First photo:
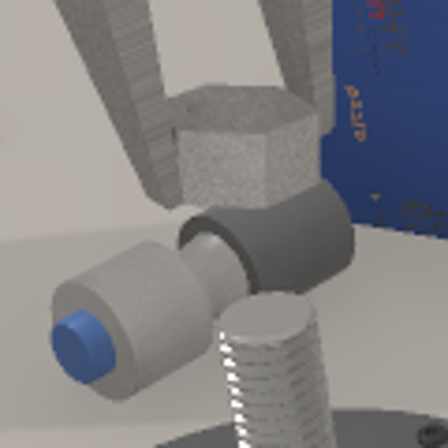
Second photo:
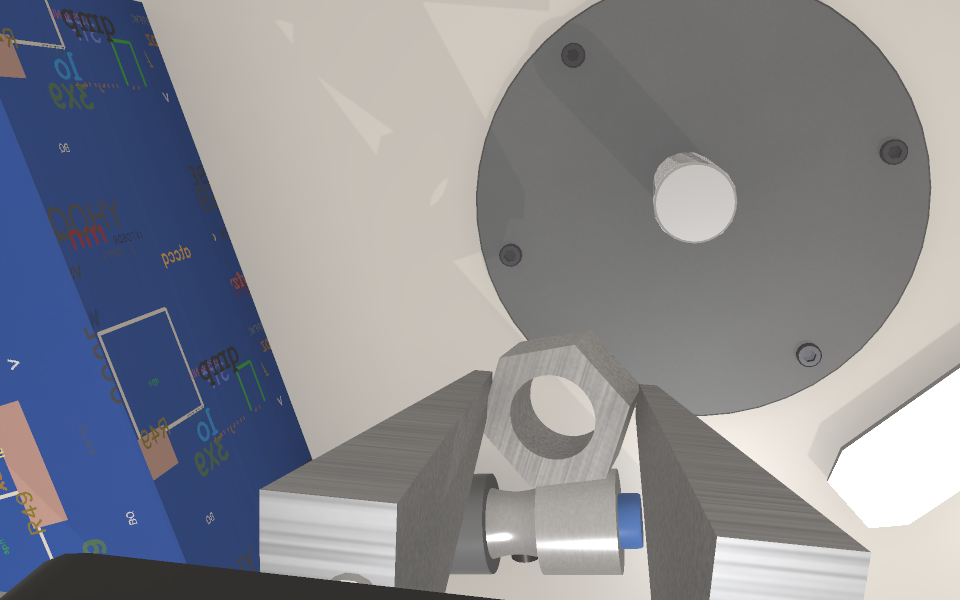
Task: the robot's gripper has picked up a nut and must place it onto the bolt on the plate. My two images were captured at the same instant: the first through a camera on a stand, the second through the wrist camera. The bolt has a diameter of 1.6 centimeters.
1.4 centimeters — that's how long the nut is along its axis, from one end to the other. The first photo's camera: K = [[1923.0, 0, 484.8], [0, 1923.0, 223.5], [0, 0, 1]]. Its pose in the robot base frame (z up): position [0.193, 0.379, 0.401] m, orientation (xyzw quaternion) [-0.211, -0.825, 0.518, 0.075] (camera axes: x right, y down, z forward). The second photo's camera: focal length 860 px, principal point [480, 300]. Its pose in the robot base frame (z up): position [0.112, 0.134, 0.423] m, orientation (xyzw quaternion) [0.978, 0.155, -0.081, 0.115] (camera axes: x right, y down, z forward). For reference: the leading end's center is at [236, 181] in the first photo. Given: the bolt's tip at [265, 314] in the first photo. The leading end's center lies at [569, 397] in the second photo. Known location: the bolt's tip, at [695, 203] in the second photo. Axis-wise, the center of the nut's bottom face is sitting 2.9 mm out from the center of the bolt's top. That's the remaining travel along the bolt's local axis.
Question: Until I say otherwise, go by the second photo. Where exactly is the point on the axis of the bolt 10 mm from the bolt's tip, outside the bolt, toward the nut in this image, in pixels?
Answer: [697, 208]
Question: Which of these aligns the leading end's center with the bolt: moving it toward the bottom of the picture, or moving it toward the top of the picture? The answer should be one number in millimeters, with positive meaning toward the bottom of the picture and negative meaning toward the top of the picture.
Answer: -38.8
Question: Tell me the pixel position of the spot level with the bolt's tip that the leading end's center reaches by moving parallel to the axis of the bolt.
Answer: [570, 392]
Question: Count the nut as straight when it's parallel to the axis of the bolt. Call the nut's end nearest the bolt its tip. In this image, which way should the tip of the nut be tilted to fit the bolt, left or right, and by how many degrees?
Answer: Left, 8 degrees
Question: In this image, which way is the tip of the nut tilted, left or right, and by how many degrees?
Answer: Right, 8 degrees
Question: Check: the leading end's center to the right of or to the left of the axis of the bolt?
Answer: left
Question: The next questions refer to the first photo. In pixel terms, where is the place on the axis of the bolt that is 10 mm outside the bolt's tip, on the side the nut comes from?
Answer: [256, 258]
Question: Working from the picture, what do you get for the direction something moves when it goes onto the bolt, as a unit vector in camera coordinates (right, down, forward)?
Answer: [0.09, 0.89, 0.45]
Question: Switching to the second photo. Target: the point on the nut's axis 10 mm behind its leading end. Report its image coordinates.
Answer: [556, 411]
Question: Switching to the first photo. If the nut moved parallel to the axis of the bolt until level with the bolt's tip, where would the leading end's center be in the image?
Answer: [238, 195]
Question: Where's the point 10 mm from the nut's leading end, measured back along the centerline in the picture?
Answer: [234, 127]
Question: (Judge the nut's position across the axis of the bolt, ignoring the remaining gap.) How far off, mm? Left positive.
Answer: 1.1 mm
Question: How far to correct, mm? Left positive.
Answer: -1.1 mm
